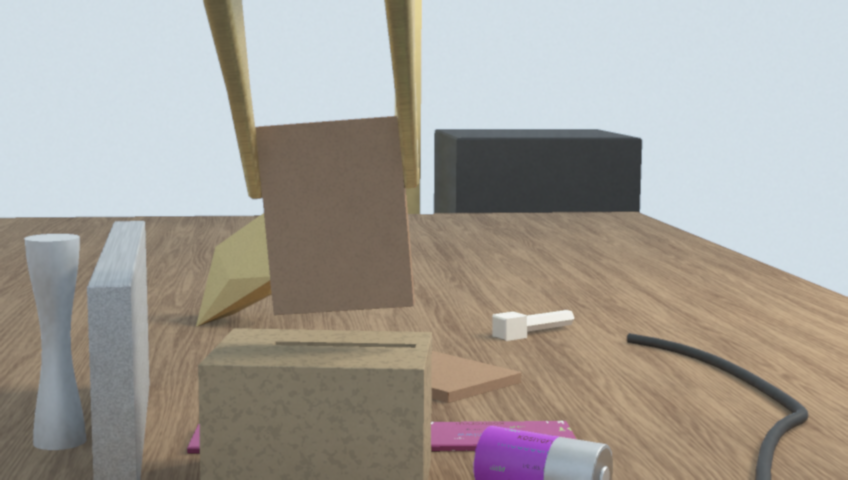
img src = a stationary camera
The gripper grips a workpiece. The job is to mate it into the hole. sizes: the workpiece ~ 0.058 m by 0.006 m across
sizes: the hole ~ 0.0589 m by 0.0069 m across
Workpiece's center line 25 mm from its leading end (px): [339, 249]
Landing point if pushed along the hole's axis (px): [344, 344]
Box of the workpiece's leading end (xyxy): [273, 303, 415, 315]
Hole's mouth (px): [344, 344]
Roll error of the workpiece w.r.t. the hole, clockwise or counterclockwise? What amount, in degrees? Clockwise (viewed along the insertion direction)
1 degree clockwise
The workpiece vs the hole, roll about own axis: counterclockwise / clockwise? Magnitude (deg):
1 degree clockwise
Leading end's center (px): [344, 309]
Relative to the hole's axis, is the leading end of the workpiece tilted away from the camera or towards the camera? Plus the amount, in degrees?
1 degree towards
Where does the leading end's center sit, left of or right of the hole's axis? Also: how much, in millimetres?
0.1 mm left
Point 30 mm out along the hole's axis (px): [344, 272]
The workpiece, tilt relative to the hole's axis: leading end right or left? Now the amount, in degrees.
5 degrees right
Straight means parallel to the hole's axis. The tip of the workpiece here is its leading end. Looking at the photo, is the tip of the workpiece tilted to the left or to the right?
To the right.
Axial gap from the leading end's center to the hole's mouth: 14.6 mm
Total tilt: 5 degrees
